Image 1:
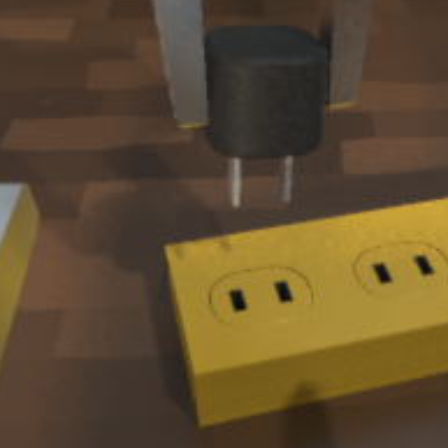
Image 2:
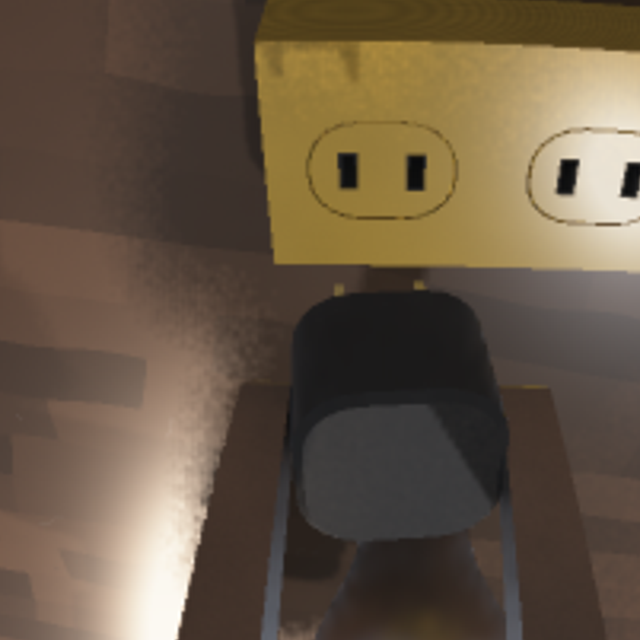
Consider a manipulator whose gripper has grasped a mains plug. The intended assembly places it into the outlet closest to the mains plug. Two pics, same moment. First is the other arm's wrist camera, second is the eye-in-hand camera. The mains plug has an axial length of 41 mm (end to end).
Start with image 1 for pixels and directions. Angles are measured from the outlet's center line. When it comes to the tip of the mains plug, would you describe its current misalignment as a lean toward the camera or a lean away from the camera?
Toward
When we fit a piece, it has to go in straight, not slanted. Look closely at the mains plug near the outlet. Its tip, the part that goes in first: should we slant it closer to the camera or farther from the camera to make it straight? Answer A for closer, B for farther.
B
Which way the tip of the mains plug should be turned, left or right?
It should be turned to the right.
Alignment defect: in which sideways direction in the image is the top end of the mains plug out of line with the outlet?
Right
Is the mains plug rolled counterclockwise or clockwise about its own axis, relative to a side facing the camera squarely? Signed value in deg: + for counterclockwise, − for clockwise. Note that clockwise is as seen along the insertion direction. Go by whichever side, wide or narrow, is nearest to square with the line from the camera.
+14
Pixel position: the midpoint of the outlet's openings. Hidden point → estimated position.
(260, 295)
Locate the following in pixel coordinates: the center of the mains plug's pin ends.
(258, 199)
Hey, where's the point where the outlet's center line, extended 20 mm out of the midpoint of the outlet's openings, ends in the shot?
(258, 240)
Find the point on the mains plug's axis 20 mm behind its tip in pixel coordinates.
(261, 125)
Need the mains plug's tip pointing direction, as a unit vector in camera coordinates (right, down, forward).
[-0.09, 0.88, 0.46]
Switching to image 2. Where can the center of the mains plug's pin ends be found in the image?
(378, 298)
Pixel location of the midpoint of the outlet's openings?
(382, 172)
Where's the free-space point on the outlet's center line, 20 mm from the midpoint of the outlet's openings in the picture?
(379, 238)
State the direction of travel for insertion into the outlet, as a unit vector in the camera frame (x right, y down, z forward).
[0.00, -0.75, 0.66]
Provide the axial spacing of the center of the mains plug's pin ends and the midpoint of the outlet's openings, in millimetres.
34.3
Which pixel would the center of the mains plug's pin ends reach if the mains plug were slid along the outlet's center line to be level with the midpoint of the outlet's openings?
(383, 176)
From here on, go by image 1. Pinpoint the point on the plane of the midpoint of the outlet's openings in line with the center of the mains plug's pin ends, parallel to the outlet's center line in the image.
(262, 298)
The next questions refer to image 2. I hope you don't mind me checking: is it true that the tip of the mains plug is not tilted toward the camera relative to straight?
Yes
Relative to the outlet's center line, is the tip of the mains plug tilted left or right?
Left
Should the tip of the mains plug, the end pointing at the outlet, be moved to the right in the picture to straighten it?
Yes
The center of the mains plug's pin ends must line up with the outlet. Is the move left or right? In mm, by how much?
0.3 mm left
